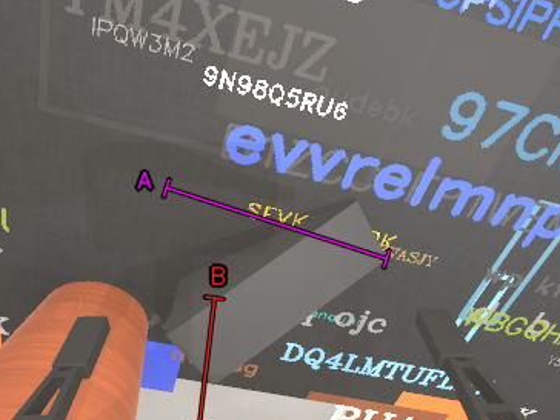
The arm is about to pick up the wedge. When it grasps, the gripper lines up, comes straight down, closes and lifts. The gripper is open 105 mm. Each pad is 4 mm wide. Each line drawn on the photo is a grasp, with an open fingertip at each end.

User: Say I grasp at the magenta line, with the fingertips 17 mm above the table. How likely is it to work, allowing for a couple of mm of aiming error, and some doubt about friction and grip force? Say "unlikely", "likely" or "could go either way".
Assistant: unlikely
